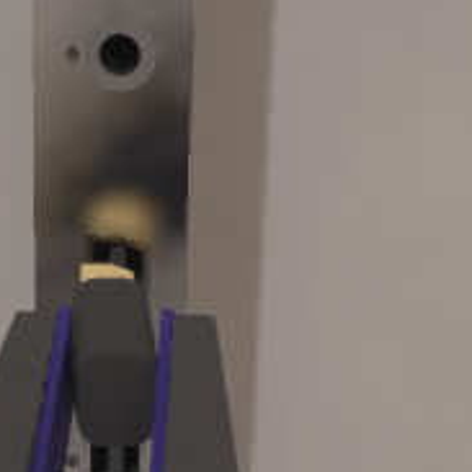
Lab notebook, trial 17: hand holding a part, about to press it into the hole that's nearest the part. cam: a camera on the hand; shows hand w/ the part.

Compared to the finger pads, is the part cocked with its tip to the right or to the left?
Left

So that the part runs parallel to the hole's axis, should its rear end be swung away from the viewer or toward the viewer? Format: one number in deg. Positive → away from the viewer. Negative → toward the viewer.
1.3

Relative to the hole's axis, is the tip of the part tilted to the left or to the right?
Left

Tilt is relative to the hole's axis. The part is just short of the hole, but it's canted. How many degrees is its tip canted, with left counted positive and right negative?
+5.6°

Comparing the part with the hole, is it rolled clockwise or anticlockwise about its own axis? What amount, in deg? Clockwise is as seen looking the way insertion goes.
Anticlockwise, 0.6 deg
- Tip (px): (106, 290)
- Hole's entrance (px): (117, 268)
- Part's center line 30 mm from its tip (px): (114, 373)
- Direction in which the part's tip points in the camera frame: [-0.10, -0.36, 0.93]
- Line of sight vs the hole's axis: 20.0 deg
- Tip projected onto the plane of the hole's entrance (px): (110, 270)
